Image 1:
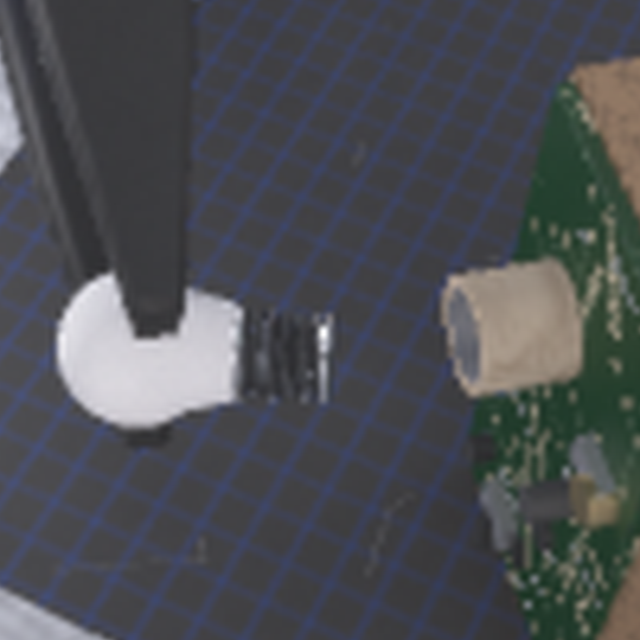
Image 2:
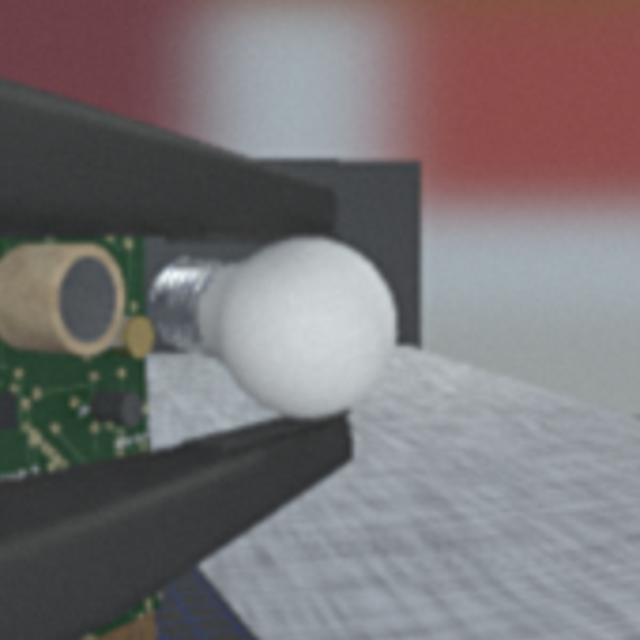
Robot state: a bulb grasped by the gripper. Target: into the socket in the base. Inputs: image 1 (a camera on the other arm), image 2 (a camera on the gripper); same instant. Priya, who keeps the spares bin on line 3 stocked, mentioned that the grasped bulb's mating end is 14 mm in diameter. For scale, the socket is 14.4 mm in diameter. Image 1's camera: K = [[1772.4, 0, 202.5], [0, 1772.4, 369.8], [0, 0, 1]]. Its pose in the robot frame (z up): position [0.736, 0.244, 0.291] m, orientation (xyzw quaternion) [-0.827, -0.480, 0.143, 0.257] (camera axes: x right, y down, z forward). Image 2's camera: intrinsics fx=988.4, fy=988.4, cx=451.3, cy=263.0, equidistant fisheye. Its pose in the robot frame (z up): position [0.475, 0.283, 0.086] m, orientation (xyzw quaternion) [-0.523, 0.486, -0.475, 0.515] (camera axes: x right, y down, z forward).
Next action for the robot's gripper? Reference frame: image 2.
Swing the bulb's rear end 5.5° up in the image and 18.7° farther from the camera, pivoting on its leading end. Then push it straight in.
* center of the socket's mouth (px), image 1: (464, 335)
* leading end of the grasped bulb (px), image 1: (332, 359)
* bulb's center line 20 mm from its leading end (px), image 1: (196, 351)
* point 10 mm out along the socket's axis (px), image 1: (399, 347)
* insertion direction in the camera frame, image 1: [0.98, -0.17, 0.13]
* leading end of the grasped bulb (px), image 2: (184, 303)
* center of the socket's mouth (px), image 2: (88, 299)
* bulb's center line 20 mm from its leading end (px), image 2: (264, 319)
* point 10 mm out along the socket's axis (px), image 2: (133, 301)
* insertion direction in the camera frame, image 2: [-0.93, 0.00, 0.38]
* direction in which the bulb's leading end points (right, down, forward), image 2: [-0.75, -0.08, 0.65]
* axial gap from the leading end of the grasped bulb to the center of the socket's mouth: 20.3 mm
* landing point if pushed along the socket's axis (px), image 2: (88, 299)
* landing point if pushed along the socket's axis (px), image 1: (464, 335)
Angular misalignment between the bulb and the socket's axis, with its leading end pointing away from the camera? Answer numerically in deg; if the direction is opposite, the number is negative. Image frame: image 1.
-14.2
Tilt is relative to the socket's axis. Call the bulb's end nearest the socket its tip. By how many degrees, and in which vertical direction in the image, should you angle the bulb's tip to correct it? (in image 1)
13.4° up
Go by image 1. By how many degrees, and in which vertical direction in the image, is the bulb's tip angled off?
13.4° down
